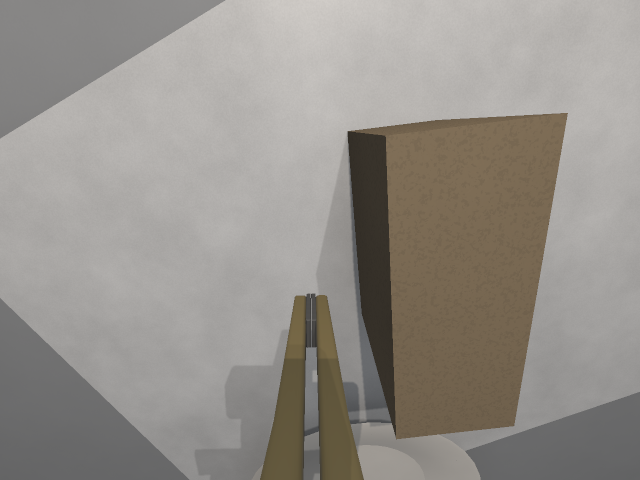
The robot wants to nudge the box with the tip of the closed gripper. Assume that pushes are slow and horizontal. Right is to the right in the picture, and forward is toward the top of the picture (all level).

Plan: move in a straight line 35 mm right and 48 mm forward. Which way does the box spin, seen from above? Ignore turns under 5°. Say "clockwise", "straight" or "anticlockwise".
clockwise
